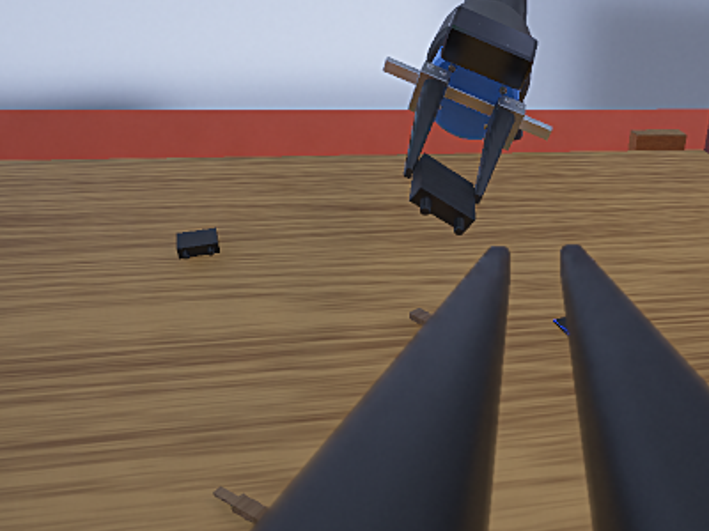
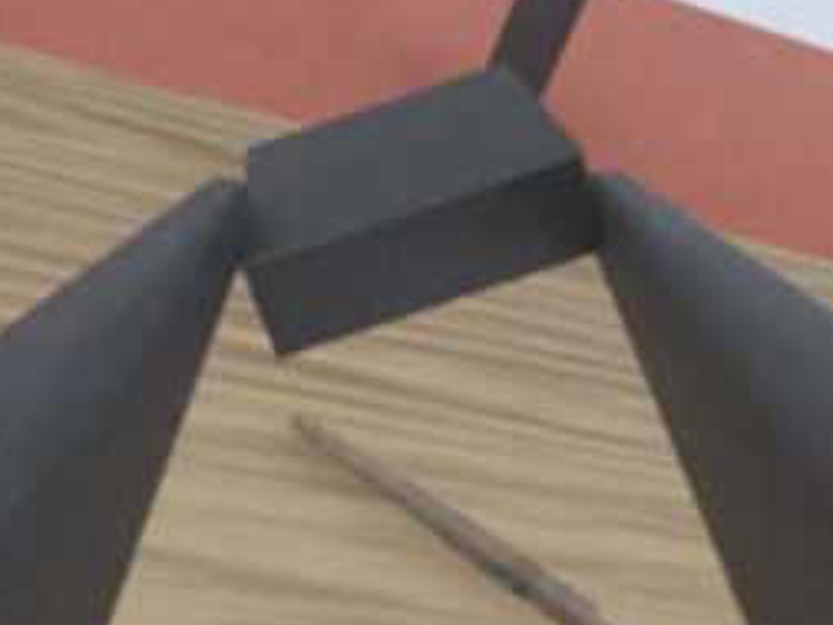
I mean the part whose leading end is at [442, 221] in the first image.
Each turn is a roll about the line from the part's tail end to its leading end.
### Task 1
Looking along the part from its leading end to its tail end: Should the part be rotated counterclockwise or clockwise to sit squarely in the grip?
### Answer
counterclockwise

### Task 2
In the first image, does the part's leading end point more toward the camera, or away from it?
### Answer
toward
